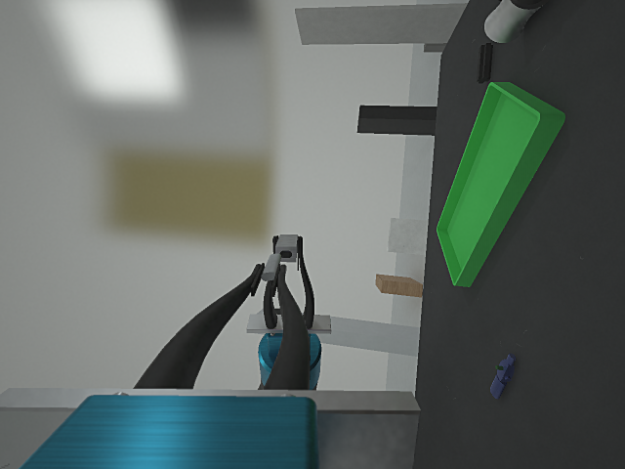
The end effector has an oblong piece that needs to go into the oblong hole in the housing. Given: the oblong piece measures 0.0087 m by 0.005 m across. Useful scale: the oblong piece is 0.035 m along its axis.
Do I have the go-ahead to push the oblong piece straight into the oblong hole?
No. Twist the oblong piece 10° clockwise, as seen from its tail end. Move the oblong piece 0.70 cm to the right and 0.49 cm away from the viewer. Then push it straight in.

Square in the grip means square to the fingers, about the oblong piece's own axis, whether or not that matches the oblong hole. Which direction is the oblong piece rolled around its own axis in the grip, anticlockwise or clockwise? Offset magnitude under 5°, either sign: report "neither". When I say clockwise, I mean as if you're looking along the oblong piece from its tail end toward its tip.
anticlockwise

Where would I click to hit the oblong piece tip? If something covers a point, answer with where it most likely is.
(275, 257)

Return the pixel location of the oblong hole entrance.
(285, 254)

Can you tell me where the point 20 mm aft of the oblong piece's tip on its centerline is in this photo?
(271, 267)

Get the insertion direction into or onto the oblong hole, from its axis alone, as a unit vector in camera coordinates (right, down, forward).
[-0.01, -0.22, 0.98]

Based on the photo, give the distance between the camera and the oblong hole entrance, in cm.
21.9 cm

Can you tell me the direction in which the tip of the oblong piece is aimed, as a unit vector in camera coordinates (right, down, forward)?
[-0.01, -0.22, 0.98]

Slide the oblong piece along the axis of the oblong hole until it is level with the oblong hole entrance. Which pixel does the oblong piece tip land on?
(279, 246)
